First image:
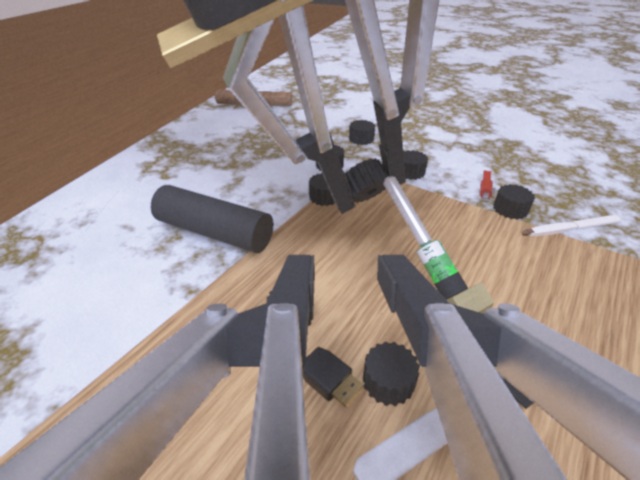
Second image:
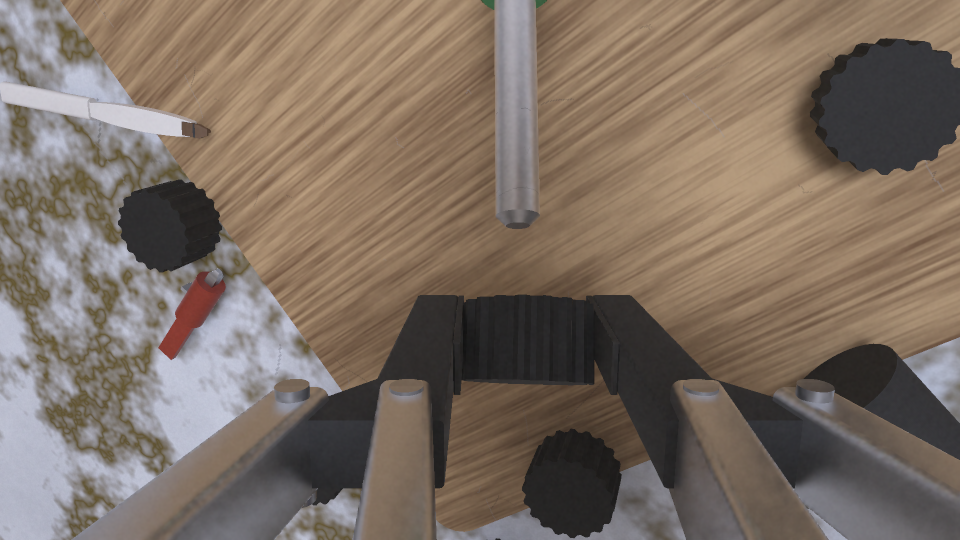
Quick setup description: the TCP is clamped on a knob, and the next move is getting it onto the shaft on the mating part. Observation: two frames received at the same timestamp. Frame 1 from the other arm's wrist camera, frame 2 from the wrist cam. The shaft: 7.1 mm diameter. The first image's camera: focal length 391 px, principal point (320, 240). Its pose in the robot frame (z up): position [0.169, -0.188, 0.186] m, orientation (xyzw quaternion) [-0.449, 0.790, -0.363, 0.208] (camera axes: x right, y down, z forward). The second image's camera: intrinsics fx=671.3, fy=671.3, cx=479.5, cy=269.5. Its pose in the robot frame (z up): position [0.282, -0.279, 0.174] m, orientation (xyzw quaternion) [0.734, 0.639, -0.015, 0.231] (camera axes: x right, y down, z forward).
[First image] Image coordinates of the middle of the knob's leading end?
(371, 191)
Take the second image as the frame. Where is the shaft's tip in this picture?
(517, 225)
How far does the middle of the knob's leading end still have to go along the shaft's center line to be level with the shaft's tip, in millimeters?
7.4 mm
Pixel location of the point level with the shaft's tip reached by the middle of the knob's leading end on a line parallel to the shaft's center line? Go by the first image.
(377, 201)
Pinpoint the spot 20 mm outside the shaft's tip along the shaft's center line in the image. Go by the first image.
(370, 148)
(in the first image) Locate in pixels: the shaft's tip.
(387, 178)
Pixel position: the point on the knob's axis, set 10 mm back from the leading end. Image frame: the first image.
(364, 178)
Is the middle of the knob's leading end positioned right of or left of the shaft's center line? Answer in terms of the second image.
Right
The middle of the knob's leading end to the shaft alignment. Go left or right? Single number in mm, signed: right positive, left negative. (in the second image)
-1.7
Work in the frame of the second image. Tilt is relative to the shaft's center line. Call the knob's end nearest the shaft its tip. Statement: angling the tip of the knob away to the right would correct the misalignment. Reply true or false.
false
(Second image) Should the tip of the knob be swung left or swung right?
It should be swung left.
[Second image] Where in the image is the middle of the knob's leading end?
(528, 305)
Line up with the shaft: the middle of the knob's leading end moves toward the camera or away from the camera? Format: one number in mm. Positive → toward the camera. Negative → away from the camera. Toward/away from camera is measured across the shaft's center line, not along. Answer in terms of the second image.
33.2
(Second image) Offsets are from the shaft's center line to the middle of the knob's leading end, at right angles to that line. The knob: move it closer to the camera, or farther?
Closer
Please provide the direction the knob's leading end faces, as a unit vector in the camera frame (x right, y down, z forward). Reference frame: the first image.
[0.41, 0.87, -0.26]
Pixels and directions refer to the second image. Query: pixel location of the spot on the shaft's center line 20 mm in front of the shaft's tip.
(519, 351)
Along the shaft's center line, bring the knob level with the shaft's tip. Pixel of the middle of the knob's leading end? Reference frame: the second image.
(527, 269)
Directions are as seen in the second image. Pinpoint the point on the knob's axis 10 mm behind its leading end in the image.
(527, 354)
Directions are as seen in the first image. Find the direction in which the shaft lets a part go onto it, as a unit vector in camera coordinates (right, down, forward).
[0.44, 0.86, -0.24]
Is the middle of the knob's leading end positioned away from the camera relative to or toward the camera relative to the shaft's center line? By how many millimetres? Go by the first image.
31.1 mm away
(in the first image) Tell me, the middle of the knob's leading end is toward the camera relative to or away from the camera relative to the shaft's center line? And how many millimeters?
31.1 mm away
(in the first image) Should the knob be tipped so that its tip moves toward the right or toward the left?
Its tip should move toward the right.
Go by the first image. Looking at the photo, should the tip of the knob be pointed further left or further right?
It should be pointed further right.
